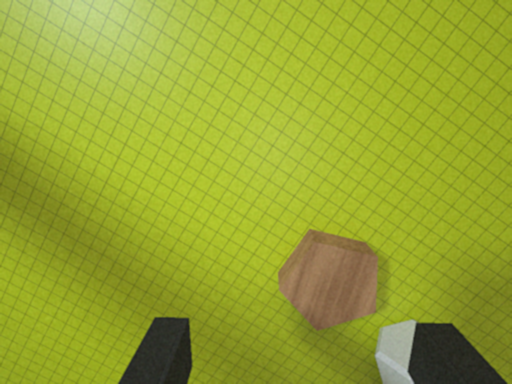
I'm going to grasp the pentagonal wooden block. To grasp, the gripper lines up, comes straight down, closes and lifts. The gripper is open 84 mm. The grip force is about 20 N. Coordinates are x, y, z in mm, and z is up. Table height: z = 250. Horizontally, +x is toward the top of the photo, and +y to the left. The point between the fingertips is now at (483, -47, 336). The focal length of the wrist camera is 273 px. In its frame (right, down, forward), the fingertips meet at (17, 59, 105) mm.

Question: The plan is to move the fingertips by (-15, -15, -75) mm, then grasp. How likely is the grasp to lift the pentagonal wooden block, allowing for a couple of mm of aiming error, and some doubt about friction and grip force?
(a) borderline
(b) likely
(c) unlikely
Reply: a

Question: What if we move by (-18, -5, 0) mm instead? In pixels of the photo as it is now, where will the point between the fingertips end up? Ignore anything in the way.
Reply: (311, 382)

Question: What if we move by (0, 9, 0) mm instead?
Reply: (277, 343)

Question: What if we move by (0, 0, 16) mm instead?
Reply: (305, 383)

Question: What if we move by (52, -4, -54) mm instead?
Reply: (297, 182)

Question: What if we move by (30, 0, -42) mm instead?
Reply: (291, 230)

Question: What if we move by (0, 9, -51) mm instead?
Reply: (271, 272)

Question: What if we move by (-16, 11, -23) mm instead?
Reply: (269, 332)
